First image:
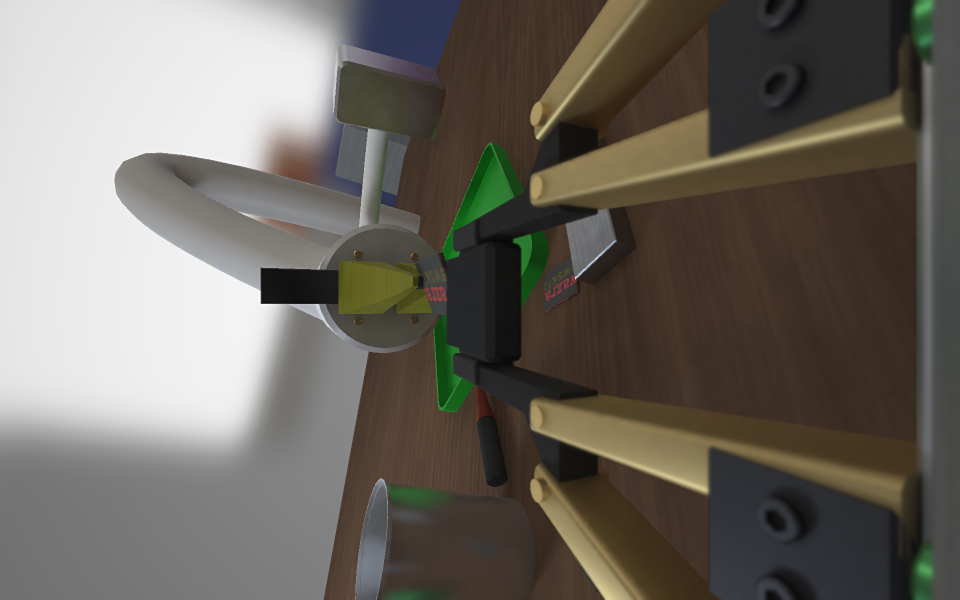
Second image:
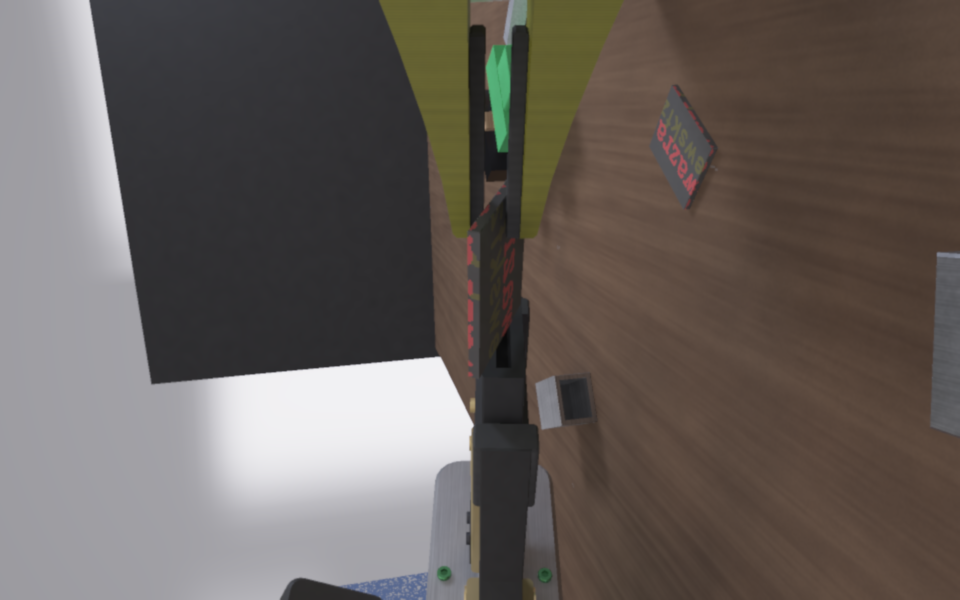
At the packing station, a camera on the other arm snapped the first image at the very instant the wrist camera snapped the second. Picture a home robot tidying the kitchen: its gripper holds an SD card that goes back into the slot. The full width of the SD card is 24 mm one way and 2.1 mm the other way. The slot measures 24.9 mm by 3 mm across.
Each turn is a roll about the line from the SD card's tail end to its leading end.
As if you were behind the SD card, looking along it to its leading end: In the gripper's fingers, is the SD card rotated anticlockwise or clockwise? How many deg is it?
Clockwise, 21°
